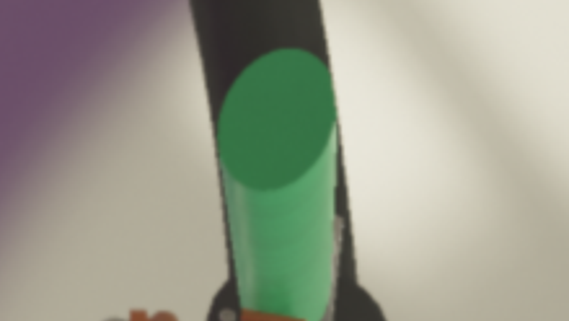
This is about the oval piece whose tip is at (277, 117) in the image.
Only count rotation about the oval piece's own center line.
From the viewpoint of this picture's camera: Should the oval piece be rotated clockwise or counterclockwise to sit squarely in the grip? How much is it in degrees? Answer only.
counterclockwise, 10 degrees
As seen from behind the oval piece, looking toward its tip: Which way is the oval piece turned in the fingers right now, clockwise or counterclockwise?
counterclockwise
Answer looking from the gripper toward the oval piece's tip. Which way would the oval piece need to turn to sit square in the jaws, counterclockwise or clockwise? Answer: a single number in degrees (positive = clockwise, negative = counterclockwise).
10
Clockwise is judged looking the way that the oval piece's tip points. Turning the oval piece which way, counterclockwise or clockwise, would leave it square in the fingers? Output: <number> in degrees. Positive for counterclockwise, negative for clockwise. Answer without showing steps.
-10
